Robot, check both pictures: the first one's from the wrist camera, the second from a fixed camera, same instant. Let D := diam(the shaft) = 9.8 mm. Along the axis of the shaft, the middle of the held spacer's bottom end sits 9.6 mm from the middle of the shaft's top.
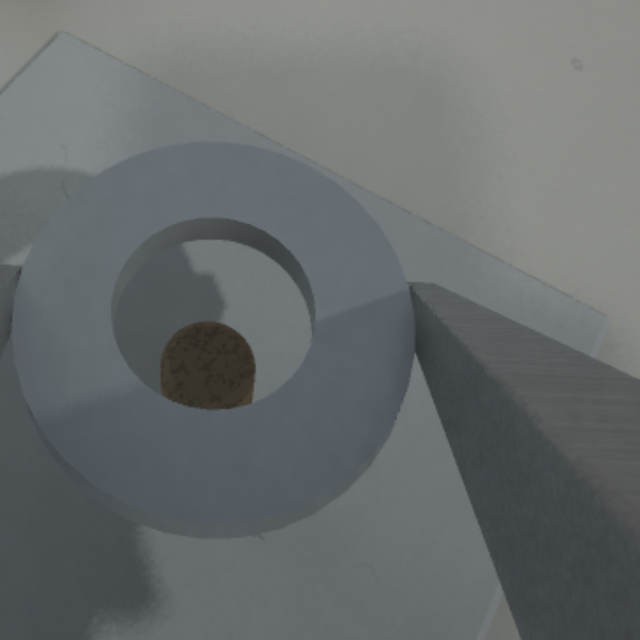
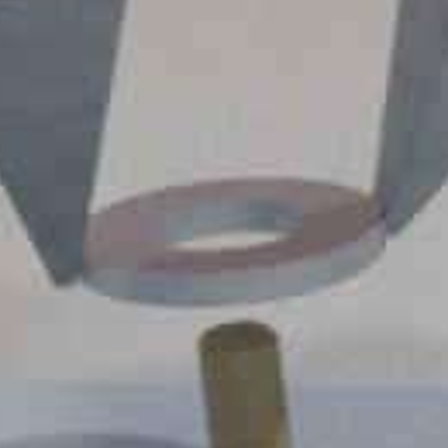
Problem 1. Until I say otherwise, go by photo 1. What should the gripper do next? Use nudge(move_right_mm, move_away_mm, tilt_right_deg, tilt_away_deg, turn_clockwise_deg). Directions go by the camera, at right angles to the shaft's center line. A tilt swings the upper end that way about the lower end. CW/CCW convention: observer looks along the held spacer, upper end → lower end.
nudge(-0.3, 0.9, 0, 0, 0)
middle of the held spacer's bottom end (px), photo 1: (212, 327)
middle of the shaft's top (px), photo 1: (207, 362)
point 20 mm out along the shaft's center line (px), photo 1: (210, 263)
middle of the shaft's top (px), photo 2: (236, 331)
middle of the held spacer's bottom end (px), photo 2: (231, 257)
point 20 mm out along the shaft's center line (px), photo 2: (217, 172)
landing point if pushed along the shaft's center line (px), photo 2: (241, 333)
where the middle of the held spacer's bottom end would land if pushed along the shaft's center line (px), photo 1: (210, 371)
